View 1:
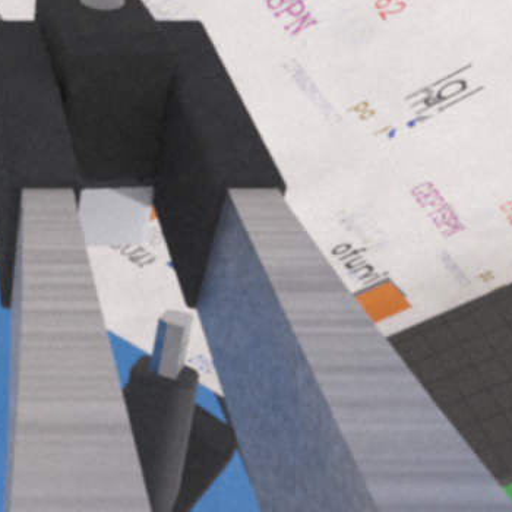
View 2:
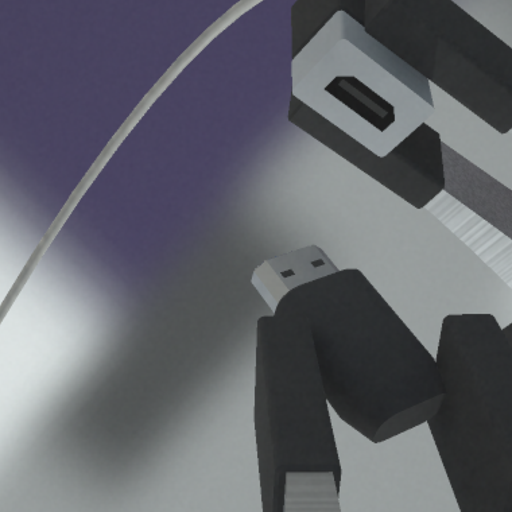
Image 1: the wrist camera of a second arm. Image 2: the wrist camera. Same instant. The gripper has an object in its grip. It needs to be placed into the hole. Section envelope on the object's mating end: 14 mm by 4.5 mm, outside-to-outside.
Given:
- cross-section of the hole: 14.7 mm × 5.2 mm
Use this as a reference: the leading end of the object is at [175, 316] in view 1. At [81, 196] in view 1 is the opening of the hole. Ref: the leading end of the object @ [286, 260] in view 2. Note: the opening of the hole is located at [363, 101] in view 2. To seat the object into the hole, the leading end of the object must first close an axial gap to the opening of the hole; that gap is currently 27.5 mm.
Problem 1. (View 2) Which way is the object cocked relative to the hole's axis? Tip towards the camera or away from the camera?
towards
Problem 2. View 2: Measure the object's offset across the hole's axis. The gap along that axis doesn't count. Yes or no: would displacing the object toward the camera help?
Yes
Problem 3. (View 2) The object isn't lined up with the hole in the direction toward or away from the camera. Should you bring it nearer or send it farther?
Nearer
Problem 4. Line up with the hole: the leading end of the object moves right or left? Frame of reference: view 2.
right
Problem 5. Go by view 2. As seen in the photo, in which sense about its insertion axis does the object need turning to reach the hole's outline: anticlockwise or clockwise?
clockwise
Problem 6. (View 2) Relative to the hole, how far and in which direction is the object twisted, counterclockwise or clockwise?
It's twisted 30.0° counterclockwise.
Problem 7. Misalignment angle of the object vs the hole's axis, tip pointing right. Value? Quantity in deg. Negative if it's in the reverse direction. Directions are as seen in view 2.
-30.8
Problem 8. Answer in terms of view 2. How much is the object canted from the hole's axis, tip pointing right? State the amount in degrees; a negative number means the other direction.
-30.8
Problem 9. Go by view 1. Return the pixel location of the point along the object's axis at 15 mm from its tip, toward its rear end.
[159, 403]
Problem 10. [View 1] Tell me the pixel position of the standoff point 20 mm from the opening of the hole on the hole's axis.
[70, 295]
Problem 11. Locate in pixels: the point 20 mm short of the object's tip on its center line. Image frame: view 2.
[352, 344]
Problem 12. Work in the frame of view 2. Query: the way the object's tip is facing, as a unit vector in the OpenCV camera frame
[-0.47, -0.72, 0.51]
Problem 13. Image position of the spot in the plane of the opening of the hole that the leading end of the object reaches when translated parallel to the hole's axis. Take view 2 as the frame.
[286, 163]
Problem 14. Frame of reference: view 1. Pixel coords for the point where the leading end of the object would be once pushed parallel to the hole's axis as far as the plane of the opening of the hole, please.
[200, 184]
